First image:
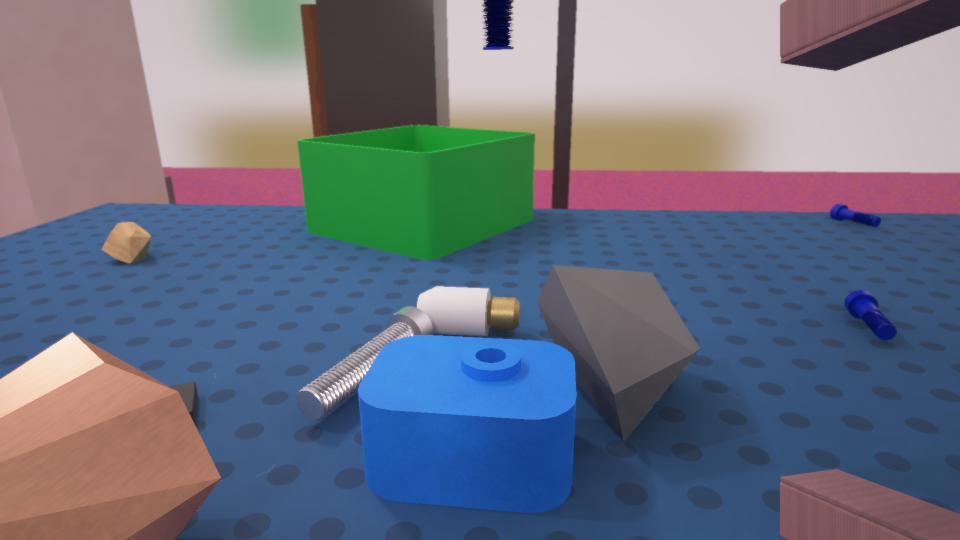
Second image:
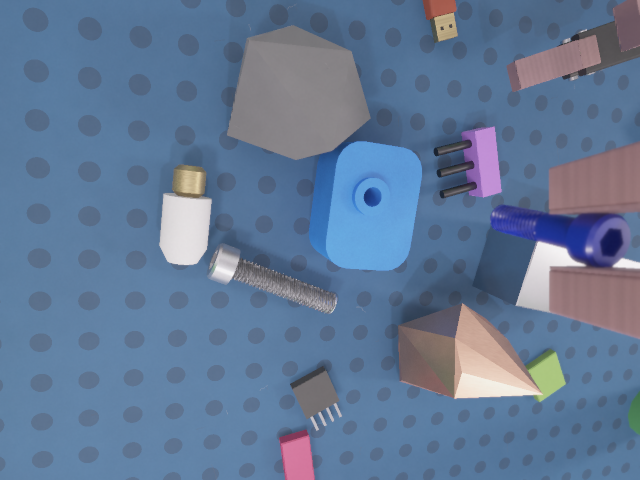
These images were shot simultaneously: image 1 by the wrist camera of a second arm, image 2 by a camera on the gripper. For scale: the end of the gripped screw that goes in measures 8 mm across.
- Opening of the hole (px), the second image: [372, 197]
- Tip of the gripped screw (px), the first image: [498, 49]
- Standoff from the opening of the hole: 84.5 mm
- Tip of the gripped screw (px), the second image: [500, 217]
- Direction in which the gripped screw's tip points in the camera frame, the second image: [-0.31, -0.20, 0.93]
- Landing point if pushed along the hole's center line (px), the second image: [377, 192]
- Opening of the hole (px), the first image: [490, 355]
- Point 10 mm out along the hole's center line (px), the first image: [490, 324]
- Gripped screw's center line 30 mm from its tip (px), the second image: [592, 238]
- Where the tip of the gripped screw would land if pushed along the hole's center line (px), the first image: [497, 359]
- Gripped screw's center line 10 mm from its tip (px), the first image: [497, 4]

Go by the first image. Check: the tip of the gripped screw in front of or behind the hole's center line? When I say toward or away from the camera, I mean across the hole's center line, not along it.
In front

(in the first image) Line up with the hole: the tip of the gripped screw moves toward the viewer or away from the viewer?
Away
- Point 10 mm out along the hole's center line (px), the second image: [381, 199]
